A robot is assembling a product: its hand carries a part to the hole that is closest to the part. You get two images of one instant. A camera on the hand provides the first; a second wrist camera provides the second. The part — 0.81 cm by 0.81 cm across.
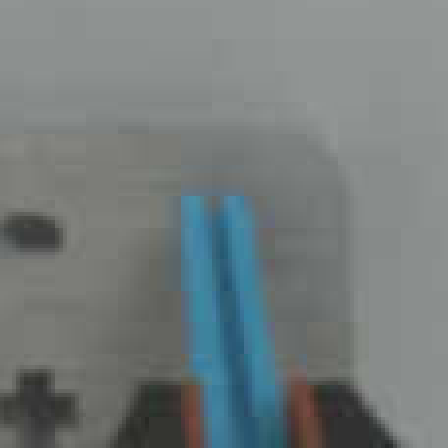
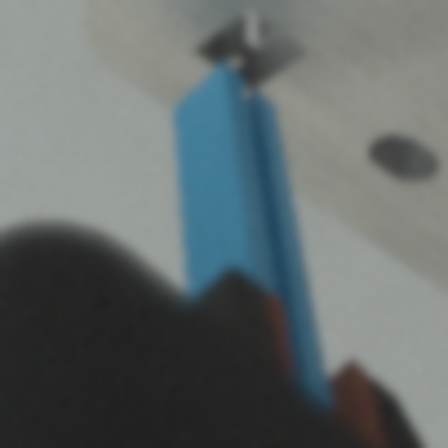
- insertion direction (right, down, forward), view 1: [0.12, -0.10, 0.99]
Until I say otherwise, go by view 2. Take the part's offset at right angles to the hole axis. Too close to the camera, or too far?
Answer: Too far.
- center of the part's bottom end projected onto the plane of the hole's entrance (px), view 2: (227, 64)
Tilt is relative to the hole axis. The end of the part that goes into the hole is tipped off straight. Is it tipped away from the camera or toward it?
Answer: away
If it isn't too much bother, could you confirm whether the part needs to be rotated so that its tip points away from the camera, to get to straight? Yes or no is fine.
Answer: No
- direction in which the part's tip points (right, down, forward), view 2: [0.00, -0.40, 0.91]
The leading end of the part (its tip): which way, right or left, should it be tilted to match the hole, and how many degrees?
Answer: Right, 6°
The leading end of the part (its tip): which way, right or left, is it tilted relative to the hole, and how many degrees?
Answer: Left, 6°
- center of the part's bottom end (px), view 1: (212, 220)
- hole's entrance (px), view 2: (250, 51)
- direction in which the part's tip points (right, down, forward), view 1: [0.00, -0.40, 0.91]
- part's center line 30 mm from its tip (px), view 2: (244, 258)
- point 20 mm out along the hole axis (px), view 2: (239, 187)
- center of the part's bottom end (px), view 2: (223, 104)
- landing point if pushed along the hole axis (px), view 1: (215, 210)
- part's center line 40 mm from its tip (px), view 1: (235, 415)
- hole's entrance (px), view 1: (212, 236)
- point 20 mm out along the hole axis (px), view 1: (202, 272)
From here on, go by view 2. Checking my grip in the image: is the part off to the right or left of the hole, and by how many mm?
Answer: Left, 2.5 mm
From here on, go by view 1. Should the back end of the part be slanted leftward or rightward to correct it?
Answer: It should be slanted leftward.
